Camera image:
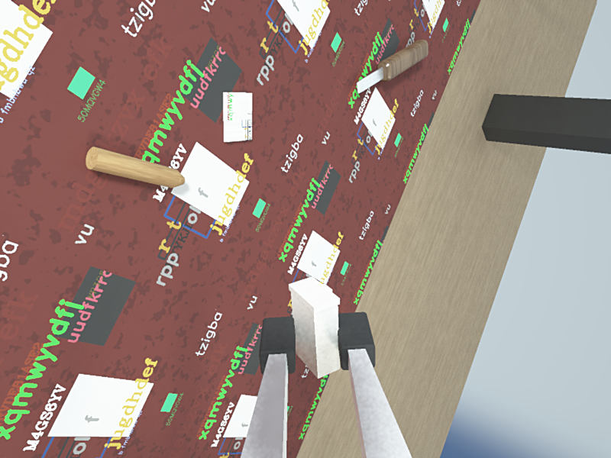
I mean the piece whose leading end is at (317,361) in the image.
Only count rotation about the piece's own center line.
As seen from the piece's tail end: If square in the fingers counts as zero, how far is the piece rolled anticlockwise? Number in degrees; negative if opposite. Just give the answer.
28
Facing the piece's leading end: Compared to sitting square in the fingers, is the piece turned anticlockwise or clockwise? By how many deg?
28° clockwise
